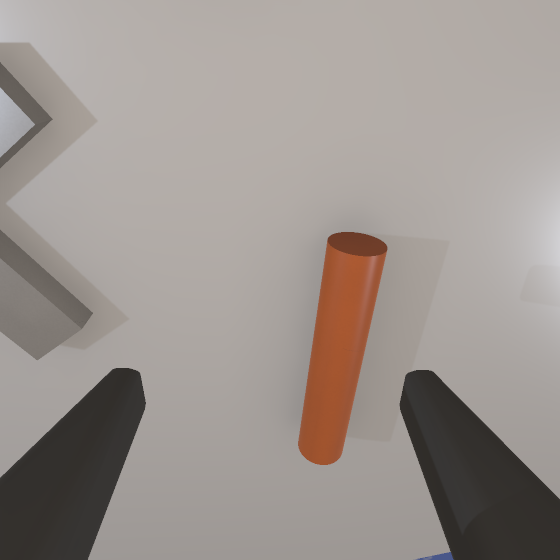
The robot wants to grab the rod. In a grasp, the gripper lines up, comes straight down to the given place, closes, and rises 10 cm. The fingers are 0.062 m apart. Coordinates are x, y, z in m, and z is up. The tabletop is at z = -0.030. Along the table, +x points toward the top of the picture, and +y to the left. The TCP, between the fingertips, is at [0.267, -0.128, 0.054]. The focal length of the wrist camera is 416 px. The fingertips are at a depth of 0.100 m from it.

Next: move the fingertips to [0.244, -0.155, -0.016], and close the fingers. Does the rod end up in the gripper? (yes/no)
yes

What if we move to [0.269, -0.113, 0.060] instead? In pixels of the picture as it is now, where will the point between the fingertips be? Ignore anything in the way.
[204, 397]

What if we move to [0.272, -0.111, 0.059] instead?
[194, 387]

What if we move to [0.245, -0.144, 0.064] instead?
[340, 485]

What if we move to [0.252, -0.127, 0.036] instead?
[272, 382]

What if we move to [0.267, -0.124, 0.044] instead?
[259, 360]

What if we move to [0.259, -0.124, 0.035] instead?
[259, 363]

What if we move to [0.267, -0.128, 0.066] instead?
[272, 428]
